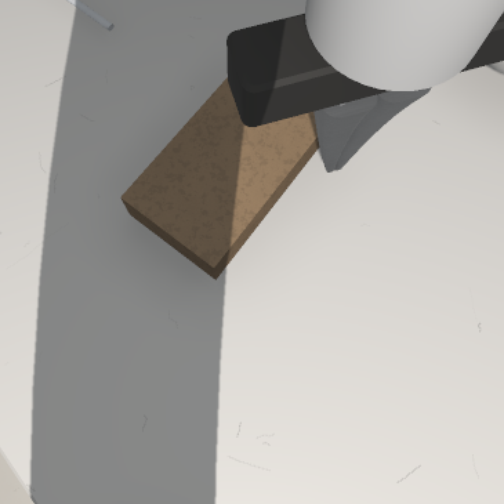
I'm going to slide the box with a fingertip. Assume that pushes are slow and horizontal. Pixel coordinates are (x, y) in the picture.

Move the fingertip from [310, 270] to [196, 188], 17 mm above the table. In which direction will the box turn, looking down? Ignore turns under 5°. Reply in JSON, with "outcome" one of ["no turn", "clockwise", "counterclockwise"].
{"outcome": "clockwise"}
